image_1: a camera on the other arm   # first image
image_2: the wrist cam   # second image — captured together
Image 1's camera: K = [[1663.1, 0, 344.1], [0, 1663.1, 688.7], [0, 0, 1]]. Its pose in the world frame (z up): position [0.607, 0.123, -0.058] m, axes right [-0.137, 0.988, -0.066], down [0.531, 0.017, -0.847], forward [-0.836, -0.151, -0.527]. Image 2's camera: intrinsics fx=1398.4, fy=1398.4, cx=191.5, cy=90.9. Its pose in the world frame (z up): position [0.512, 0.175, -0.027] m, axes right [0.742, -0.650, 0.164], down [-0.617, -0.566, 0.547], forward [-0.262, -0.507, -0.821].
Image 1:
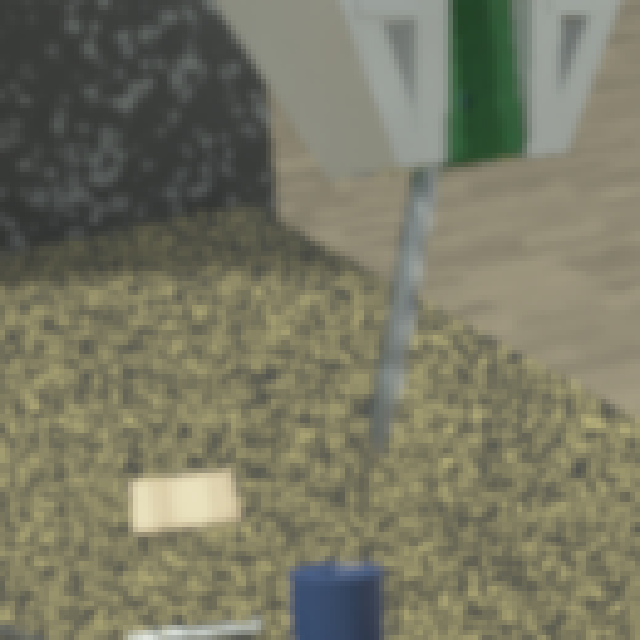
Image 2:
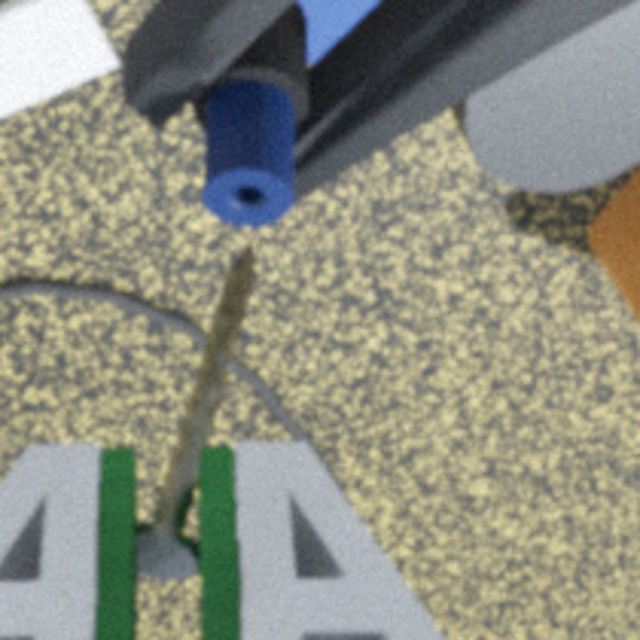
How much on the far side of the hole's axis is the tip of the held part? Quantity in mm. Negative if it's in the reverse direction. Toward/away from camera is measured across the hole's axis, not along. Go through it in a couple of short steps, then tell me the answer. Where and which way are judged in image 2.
Image 2: tip at (250, 243), hole at (247, 198)
Image 1: tip at (374, 464), hole at (336, 571)
Let g be the gap along the axis, d the offset away from image 2's camera, and s the offset to the right in image 2
s ≈ 0.4 mm
In image 2 it looks 3.8 mm out along the axis: 0.77 g + 0.63 d = 3.8
In image 1 it looks 9.1 mm out along the axis: 0.98 g + 0.13 d - 0.11 s = 9.1
Solving: g = 10.2 mm, d = -6.4 mm
Answer: -6.4
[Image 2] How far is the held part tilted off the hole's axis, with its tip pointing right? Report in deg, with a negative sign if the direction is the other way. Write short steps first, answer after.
Tip at (250, 243)
30 mm back along its center line: (162, 544)
If it were straight, that would be at (242, 581)
The difference has a component of 79.9 px left
At about 14.21 px/mm, that's 79.9 / 14.21 = 5.6 mm
Its rear end leans asin(5.6 / 30) = 11° that way, so its tip points right
Answer: 11
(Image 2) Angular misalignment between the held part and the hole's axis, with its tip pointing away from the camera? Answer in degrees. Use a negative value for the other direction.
7
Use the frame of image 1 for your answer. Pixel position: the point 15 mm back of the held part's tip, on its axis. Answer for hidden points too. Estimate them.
(405, 289)
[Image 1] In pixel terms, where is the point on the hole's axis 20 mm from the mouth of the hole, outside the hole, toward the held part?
(324, 347)
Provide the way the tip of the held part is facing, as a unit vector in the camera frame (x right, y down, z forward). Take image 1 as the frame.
[-0.17, 0.96, 0.21]
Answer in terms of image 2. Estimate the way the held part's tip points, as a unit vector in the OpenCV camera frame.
[0.24, -0.62, 0.75]
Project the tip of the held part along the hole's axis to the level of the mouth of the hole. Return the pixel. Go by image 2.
(253, 155)
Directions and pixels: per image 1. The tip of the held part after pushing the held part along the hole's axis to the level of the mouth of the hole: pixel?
(379, 579)
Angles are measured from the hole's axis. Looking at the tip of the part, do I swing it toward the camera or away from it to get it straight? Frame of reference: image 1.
Away
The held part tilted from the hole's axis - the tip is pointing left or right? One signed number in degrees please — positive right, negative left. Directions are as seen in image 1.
-13
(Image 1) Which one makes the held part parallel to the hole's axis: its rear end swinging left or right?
Left
